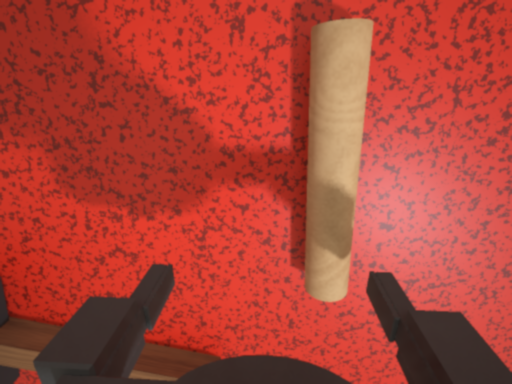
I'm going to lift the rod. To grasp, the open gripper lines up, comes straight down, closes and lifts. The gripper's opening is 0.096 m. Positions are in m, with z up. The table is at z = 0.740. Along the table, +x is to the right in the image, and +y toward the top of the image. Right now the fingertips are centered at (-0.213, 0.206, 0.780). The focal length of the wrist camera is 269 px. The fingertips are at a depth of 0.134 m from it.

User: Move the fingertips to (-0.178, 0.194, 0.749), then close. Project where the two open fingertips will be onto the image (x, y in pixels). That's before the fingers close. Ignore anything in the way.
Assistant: (248, 258) and (406, 263)

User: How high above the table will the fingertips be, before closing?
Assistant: 0.009 m

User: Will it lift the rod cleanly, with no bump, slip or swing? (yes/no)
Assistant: yes

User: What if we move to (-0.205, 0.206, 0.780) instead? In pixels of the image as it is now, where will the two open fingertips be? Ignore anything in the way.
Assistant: (191, 273) and (384, 280)

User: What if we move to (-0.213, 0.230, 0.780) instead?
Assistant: (168, 231) and (375, 237)

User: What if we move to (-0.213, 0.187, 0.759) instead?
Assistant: (189, 276) and (350, 282)
